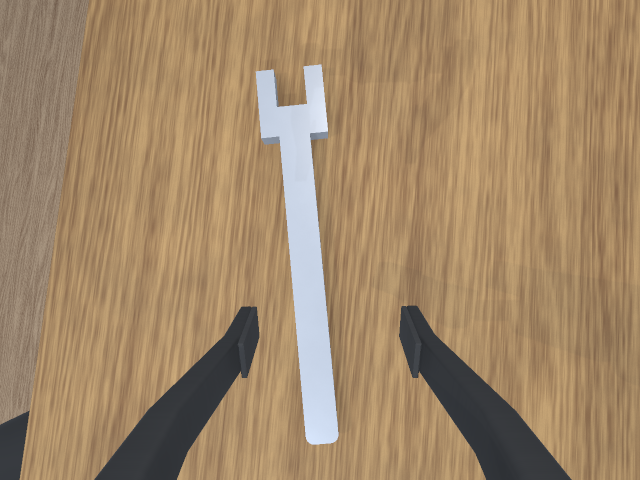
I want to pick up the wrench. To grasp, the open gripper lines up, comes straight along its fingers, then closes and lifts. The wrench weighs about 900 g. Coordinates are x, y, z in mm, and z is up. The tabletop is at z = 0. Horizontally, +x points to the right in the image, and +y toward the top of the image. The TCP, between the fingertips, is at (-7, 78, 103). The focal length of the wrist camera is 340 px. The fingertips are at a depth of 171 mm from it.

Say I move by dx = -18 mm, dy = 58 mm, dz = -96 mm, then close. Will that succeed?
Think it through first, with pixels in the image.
Open fingertips: (261, 228) and (350, 228)
Their height above the table: 6 mm
Way in: clear.
The fingers overlap it by 13 mm from their tips.
Width at the pads: 25 mm
Once gripped, the pads press on it about 5° from head-on.
Weight: about 900 g
Center of mass: (303, 231)
The pads can hold that.
Answer: Yes

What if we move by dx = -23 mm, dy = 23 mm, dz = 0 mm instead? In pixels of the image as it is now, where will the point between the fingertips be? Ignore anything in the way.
(283, 275)

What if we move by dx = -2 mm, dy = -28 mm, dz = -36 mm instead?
(324, 359)
